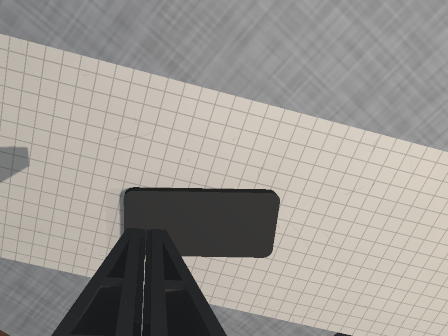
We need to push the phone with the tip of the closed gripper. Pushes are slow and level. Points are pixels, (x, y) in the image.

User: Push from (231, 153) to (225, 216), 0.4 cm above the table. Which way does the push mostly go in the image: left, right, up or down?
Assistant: down

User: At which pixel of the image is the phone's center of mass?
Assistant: (199, 223)

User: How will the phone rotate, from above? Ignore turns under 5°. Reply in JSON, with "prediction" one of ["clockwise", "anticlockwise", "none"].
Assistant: {"prediction": "clockwise"}
